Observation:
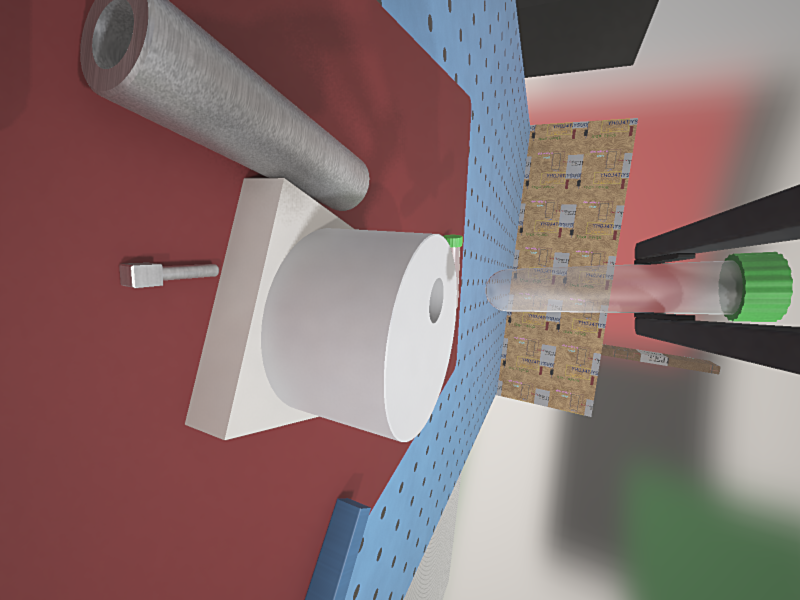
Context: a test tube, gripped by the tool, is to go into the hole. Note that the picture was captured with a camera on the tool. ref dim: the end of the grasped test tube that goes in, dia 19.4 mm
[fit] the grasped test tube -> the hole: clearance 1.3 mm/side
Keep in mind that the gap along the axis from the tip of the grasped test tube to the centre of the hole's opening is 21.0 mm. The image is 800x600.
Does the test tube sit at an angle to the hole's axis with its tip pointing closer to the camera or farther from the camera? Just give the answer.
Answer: Farther
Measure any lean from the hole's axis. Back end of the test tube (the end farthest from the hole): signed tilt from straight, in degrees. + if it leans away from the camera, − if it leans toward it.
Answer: -4°
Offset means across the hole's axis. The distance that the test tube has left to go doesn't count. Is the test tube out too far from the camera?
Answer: Yes
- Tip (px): (486, 290)
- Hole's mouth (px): (436, 300)
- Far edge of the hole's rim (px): (443, 300)
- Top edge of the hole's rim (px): (439, 277)
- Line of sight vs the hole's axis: 73°
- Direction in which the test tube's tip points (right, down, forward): [-0.89, 0.00, 0.45]
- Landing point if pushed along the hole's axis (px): (443, 285)
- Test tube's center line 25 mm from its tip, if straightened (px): (542, 297)
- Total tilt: 8°
